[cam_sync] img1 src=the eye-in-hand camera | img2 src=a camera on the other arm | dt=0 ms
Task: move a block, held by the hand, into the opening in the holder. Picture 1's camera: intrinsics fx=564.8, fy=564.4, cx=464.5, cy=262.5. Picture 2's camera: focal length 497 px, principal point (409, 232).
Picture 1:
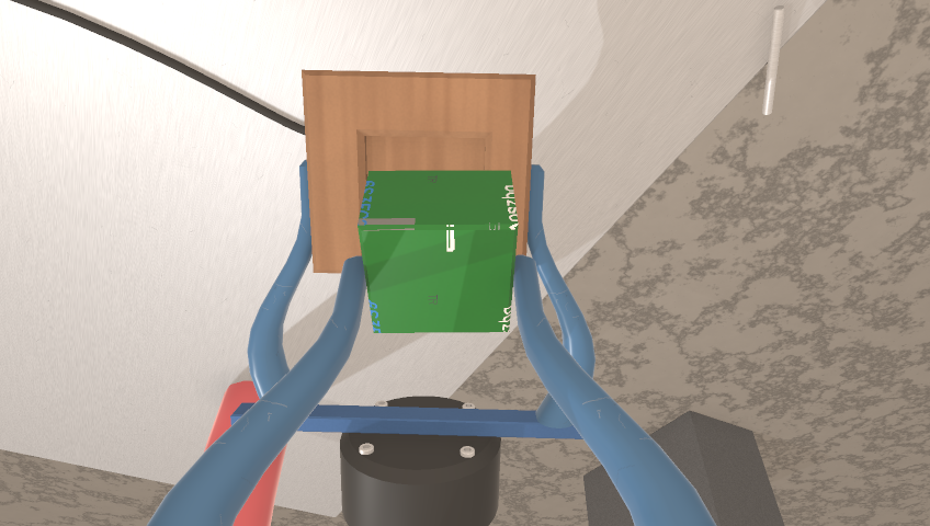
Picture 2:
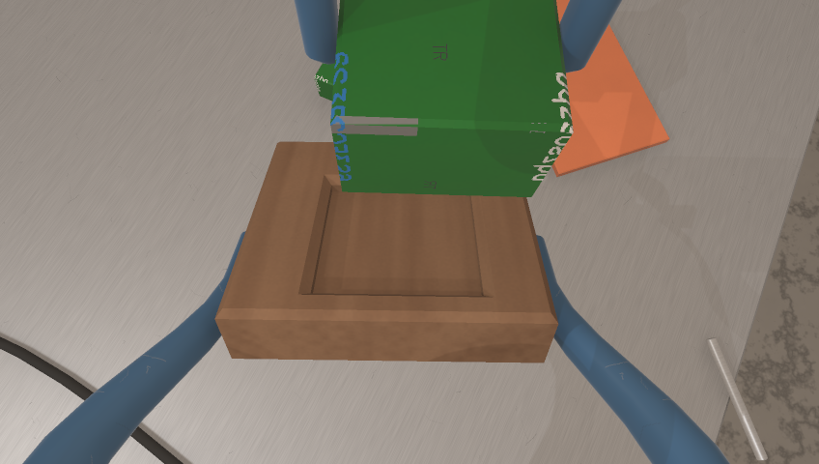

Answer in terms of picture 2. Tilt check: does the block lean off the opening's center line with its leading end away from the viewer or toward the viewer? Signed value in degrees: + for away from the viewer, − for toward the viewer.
+25
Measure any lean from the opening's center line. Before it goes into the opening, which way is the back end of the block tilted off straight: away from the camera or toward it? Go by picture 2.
The back end is tilted 25° toward the camera.
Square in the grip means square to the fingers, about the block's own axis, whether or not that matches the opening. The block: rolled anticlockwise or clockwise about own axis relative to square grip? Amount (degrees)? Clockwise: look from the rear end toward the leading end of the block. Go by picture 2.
0°
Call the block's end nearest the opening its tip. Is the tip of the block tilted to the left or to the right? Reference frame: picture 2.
The tip is tilted to the left.
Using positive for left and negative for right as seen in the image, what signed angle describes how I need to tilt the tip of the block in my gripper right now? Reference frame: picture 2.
-3°
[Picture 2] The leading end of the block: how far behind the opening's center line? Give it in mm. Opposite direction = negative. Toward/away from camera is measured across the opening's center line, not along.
-1
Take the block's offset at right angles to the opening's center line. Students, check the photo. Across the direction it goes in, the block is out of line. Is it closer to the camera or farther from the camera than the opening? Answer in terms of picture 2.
Closer
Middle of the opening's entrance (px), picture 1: (424, 198)
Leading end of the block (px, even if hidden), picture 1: (441, 224)
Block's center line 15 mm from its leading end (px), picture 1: (440, 263)
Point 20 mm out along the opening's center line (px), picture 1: (417, 210)
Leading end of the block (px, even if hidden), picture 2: (436, 116)
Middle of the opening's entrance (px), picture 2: (399, 228)
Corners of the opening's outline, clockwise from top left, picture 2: (330, 179), (470, 181), (484, 289), (309, 287)
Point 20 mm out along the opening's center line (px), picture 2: (399, 157)
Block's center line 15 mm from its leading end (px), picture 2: (445, 63)
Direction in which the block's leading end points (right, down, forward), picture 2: [-0.05, 0.36, 0.93]
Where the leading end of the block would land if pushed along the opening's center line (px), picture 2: (429, 232)
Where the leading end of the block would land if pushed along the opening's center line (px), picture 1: (447, 203)
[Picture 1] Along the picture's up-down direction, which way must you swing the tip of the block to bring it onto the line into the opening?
Downward
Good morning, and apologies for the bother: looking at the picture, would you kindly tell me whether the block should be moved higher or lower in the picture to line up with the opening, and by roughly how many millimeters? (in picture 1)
Higher, by 2 mm
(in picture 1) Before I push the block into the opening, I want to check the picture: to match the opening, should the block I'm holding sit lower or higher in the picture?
higher
